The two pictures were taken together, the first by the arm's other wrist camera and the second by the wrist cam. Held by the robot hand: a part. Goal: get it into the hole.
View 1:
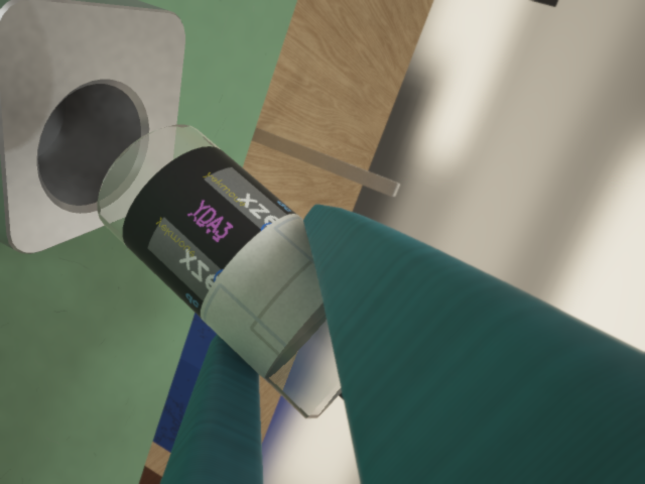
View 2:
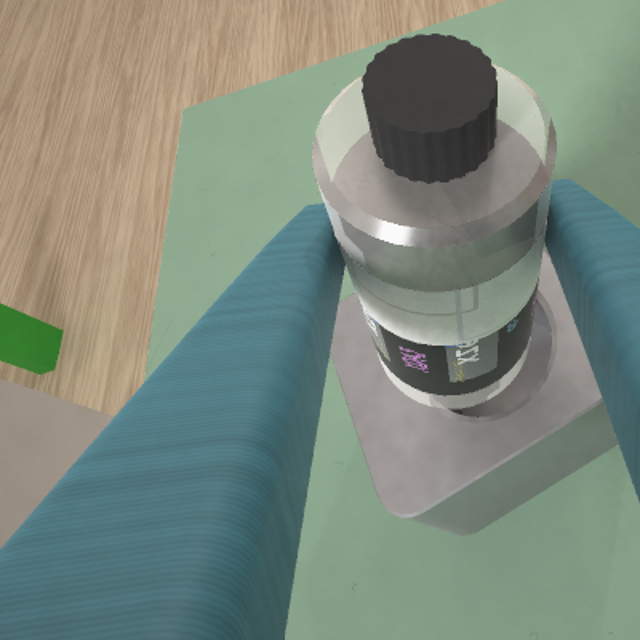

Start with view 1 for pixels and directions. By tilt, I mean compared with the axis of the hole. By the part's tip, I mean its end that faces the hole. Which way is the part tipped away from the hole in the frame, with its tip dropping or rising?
rising

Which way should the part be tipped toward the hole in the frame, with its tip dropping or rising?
dropping

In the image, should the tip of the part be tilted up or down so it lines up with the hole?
down

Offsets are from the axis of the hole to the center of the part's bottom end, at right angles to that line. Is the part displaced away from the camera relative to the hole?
No

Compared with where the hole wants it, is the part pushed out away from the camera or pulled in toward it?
Pulled in

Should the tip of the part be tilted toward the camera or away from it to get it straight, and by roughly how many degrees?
Away from the camera, 3°

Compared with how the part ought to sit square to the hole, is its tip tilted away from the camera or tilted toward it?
Toward it

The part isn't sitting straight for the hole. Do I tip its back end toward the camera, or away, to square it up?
Toward
